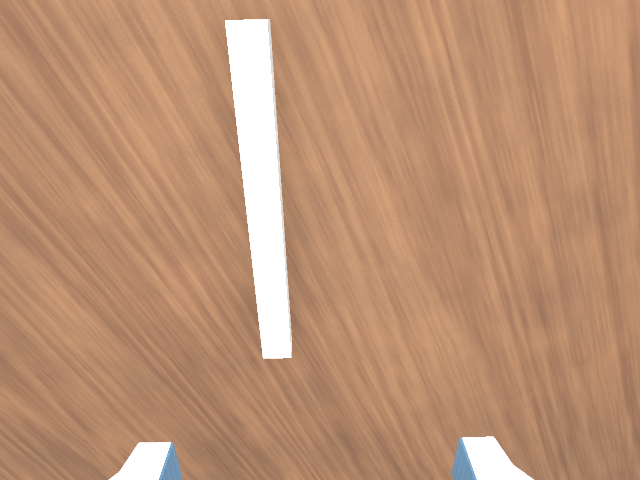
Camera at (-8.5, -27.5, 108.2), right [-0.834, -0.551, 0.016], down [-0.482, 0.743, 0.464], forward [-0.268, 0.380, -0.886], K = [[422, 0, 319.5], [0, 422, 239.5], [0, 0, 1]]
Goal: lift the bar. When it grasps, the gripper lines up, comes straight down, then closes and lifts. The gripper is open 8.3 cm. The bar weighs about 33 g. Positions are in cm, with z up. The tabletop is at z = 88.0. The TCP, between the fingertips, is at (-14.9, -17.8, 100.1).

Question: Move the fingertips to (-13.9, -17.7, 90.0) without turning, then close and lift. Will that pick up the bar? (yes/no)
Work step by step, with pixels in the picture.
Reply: Open fingertips: (215, 270) and (380, 268)
Their height above the table: 2.0 cm
Way in: clear.
Between the pads: nothing. They close 0.8 cm short of it.
Answer: no

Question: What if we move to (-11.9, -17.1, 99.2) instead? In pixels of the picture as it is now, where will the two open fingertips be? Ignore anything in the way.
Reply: (84, 412) and (358, 408)

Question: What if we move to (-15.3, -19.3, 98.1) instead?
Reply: (227, 383) and (479, 379)

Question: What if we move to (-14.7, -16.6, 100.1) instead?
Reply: (156, 479) and (425, 474)
